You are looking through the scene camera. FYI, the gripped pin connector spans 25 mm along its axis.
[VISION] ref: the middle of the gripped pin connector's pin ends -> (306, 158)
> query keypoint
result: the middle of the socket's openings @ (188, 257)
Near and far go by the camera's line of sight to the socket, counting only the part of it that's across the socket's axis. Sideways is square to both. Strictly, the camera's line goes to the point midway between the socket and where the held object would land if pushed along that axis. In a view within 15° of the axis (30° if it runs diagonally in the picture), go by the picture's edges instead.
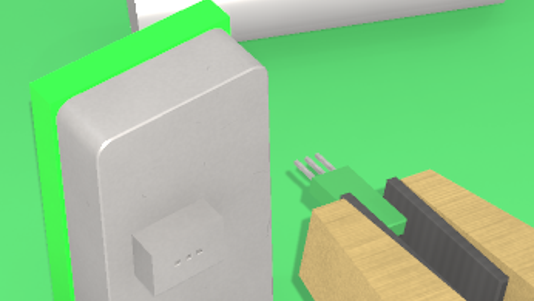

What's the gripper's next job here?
Roll the gripped pin connector 12.5 degrees counterclockwise, as seen from its rear end. Shift the gripped pin connector 28.8 mm down in the image and 4.9 mm toward the camera. Then push it straight in.
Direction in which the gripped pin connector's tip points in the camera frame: [-0.58, -0.54, 0.60]
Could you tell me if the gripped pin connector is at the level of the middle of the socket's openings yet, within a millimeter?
Yes
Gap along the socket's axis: 0.2 mm
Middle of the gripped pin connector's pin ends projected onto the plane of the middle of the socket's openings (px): (305, 157)
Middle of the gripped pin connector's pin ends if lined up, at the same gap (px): (189, 257)
